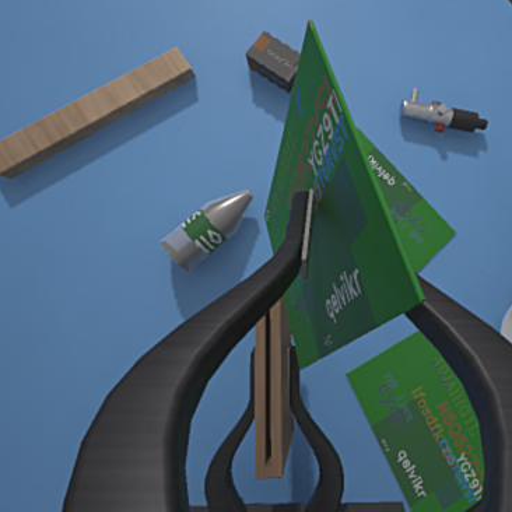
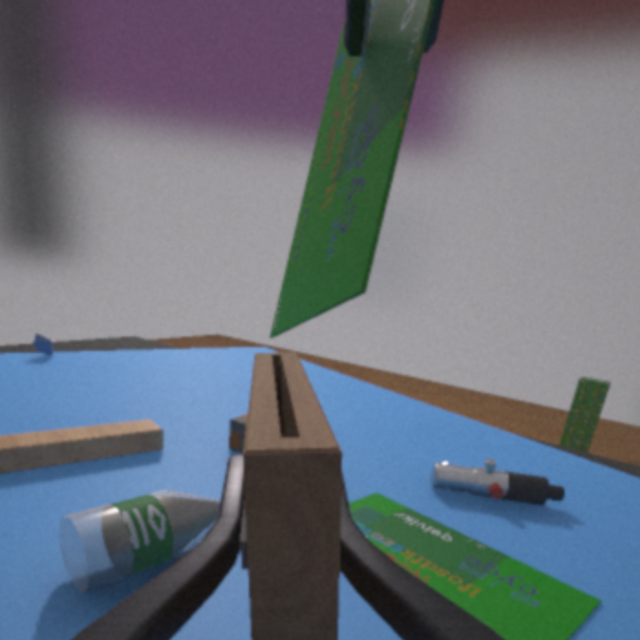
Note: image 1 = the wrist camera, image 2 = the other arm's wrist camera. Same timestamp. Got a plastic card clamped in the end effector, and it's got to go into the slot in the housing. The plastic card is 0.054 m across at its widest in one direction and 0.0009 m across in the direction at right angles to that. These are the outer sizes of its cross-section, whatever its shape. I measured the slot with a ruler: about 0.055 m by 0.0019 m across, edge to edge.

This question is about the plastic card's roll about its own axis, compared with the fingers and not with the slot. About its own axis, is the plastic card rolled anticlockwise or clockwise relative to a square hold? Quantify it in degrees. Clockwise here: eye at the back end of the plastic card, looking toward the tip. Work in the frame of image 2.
anticlockwise, 18 deg

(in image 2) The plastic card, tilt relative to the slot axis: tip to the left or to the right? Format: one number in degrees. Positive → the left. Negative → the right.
14

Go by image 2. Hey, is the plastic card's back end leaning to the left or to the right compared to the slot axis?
right

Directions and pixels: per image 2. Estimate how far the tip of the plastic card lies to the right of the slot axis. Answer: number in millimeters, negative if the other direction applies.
4

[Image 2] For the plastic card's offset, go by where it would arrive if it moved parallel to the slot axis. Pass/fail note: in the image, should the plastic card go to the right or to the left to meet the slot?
To the left

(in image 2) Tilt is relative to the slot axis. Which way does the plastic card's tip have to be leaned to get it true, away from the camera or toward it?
Away

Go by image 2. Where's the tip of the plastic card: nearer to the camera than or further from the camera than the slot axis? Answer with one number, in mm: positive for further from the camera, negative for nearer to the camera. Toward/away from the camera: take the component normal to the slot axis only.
29

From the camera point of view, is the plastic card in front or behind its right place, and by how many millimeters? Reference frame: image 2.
Behind, 29 mm

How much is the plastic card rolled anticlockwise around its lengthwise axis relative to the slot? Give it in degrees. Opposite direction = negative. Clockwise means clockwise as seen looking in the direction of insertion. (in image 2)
12
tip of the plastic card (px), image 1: (281, 285)
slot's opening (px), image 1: (267, 373)
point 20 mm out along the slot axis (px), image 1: (256, 391)
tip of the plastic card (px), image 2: (304, 321)
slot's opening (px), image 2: (280, 381)
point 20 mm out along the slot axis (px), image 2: (278, 237)
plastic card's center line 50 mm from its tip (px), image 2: (362, 78)
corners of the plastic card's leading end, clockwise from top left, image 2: (270, 337), (356, 294), (361, 295), (273, 338)
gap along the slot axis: 6 mm
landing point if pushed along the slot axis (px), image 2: (304, 352)
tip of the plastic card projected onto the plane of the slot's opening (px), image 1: (283, 285)

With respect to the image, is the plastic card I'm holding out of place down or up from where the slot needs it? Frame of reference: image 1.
up

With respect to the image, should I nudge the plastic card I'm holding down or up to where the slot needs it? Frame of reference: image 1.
down

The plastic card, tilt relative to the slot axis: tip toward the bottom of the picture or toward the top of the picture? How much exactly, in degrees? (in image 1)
down, 17 deg

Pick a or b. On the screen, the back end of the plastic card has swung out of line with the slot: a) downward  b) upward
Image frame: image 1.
b
